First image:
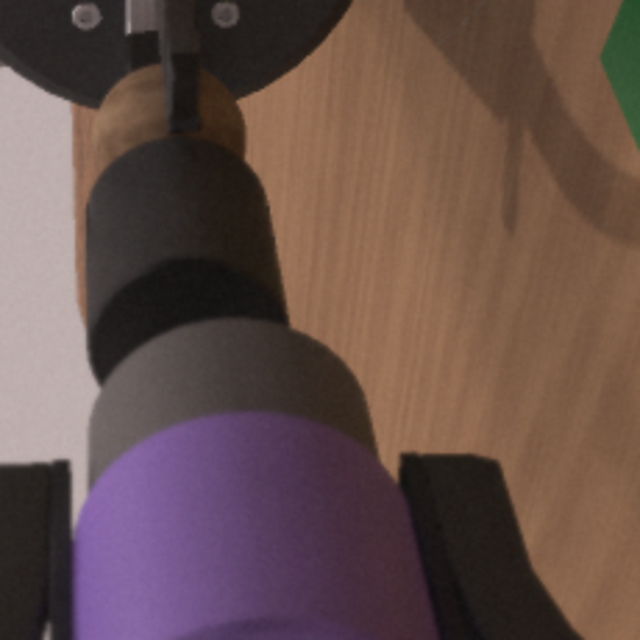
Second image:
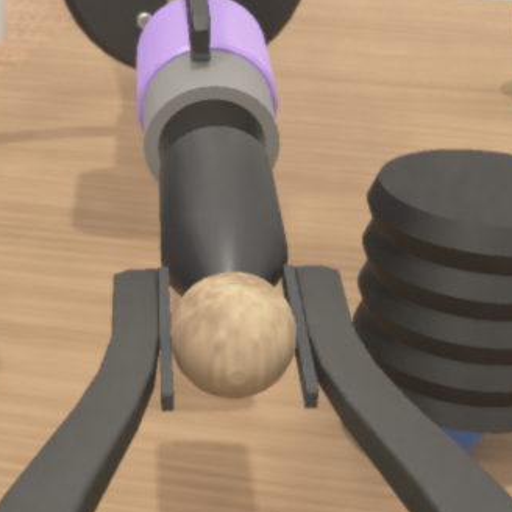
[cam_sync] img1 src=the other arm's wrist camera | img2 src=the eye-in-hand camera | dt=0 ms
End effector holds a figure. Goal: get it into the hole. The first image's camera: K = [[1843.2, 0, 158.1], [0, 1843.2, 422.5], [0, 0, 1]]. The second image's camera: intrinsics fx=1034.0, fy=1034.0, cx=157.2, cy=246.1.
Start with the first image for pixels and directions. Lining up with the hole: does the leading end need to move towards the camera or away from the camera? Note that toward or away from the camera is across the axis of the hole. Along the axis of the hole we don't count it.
away

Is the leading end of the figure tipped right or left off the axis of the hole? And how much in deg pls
0°

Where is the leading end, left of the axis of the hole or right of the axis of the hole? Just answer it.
left
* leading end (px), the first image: [189, 348]
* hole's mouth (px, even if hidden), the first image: [229, 438]
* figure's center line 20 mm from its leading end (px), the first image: [180, 254]
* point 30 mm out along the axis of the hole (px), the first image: [211, 285]
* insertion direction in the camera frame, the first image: [0.04, 0.58, -0.81]
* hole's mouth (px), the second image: [211, 147]
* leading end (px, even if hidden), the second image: [215, 175]
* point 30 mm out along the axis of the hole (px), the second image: [221, 226]
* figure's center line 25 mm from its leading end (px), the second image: [223, 247]
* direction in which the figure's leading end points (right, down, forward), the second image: [-0.01, -0.58, 0.82]
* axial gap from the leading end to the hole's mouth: 16 mm
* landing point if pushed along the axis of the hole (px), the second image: [210, 134]
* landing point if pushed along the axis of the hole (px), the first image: [197, 436]

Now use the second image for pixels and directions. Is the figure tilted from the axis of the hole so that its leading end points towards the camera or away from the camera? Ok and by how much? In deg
0°

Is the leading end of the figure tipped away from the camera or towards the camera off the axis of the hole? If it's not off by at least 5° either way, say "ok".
ok
